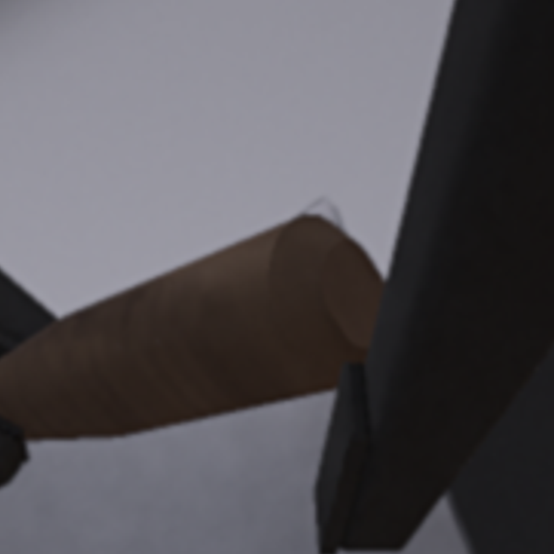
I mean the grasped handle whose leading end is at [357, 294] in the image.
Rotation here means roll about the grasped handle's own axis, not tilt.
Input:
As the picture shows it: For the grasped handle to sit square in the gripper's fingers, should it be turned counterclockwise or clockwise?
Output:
Clockwise
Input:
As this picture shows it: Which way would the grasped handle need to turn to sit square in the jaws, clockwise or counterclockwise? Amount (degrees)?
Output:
Clockwise, 4°
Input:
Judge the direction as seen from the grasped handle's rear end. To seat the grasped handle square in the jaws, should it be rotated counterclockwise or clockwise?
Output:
Counterclockwise
